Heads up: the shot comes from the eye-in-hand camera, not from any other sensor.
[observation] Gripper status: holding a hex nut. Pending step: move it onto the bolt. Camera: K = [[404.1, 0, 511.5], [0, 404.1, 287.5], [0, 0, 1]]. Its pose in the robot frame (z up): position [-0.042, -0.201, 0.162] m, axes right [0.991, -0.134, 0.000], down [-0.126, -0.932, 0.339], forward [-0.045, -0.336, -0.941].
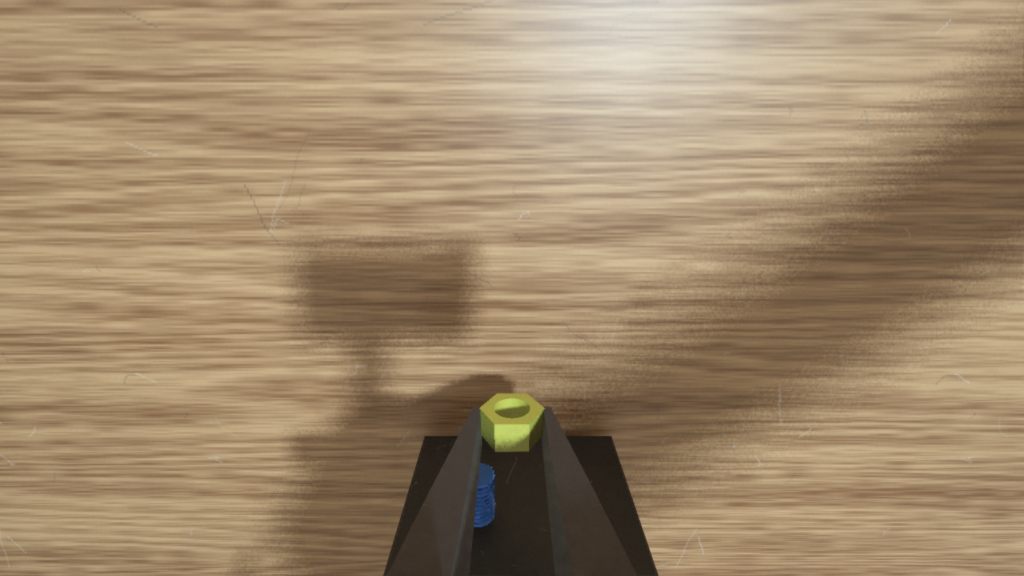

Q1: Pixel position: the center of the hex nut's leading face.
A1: (512, 434)

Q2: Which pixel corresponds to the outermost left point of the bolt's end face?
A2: (462, 474)

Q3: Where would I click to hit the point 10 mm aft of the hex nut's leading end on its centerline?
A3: (512, 408)

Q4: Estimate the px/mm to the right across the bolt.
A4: 2.8

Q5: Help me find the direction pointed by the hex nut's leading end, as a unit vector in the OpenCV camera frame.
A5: [0.00, 0.97, 0.25]

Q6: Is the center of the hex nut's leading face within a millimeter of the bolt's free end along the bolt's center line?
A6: no

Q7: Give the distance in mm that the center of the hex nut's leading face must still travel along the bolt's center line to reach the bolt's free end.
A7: 17.6 mm

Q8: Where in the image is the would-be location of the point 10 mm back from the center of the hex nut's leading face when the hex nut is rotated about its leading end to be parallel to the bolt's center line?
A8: (512, 410)

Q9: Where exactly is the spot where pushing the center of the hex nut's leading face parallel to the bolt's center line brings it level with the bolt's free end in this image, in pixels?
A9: (511, 473)

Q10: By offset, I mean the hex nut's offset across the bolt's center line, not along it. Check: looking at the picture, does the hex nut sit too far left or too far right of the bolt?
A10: Too far right

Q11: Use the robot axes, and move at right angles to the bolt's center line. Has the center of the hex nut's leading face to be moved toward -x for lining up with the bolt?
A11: yes

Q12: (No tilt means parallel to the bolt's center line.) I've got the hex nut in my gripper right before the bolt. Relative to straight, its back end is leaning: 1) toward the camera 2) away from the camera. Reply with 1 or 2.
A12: 2

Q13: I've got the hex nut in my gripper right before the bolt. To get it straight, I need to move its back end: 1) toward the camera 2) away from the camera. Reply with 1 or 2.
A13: 1

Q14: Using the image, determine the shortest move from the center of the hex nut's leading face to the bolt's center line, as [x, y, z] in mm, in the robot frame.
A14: [-12.0, 1.6, 0.2]

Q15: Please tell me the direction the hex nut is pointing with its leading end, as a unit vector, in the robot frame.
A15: [-0.13, -0.99, 0.09]

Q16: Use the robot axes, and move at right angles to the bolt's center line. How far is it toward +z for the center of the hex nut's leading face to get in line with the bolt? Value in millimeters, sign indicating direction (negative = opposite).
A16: 0.2
